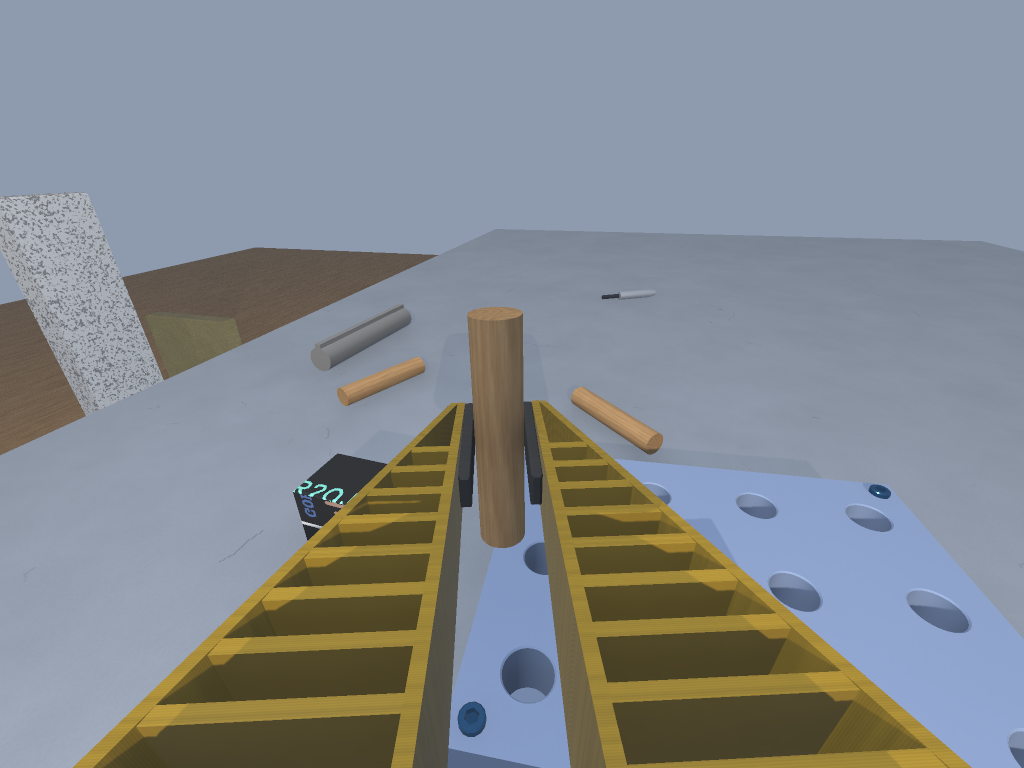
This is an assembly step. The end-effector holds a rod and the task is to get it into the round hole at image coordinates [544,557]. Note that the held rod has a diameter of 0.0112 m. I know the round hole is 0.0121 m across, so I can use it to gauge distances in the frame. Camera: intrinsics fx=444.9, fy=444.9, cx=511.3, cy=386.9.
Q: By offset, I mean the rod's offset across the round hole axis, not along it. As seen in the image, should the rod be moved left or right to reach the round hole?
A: Right
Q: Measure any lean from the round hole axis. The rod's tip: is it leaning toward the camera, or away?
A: toward
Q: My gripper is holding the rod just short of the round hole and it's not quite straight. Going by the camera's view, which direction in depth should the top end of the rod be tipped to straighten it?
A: Toward the camera
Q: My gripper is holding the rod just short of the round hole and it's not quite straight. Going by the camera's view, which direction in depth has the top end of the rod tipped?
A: Away from the camera
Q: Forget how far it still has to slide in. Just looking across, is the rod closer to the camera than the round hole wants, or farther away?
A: closer
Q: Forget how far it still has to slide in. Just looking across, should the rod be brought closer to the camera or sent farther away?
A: farther away
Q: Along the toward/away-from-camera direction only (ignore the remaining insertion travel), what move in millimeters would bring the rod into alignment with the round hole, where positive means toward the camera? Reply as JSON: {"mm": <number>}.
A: {"mm": -10.3}
